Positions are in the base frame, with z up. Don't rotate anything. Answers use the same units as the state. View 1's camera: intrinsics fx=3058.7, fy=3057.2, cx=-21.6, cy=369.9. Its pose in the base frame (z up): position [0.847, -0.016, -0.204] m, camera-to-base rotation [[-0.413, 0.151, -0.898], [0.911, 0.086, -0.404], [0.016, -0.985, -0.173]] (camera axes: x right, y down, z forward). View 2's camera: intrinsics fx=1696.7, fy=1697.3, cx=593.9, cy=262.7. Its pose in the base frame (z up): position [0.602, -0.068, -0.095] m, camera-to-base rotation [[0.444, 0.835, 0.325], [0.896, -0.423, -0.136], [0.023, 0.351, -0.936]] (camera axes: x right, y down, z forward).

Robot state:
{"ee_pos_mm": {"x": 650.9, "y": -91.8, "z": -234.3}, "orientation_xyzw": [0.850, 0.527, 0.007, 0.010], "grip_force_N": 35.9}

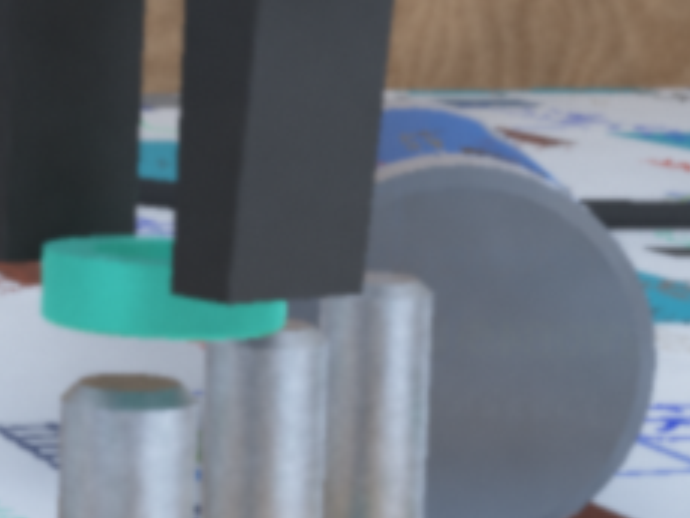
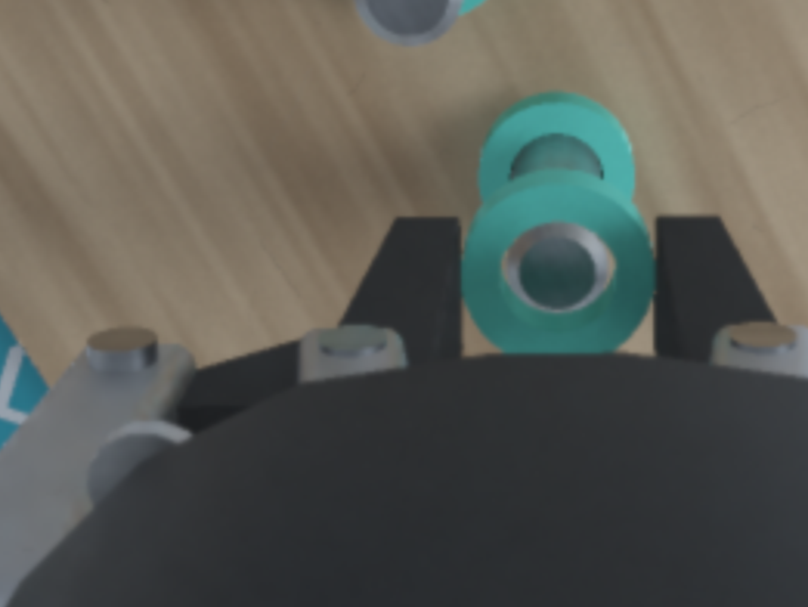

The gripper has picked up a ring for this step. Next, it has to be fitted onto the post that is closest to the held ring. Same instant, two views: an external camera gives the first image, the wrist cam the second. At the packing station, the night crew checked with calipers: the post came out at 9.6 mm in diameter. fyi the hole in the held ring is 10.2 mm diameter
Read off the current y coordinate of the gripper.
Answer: -91.8

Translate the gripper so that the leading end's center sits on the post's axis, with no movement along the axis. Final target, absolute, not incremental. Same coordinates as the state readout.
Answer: {"x": 653.5, "y": -93.1, "z": -234.3}
